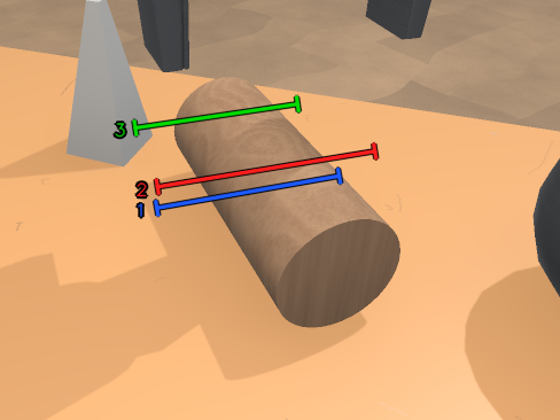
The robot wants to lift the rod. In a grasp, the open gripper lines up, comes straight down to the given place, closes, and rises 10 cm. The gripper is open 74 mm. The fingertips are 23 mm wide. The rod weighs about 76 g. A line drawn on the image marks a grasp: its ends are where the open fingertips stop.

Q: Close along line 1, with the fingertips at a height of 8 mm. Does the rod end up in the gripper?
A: Yes
